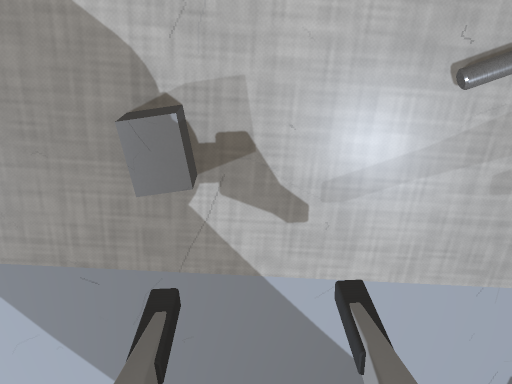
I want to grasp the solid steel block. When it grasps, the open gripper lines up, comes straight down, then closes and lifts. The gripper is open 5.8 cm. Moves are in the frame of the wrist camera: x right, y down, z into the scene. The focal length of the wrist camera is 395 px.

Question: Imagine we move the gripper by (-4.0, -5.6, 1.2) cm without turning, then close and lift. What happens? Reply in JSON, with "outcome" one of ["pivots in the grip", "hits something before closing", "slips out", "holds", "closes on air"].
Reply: {"outcome": "holds"}
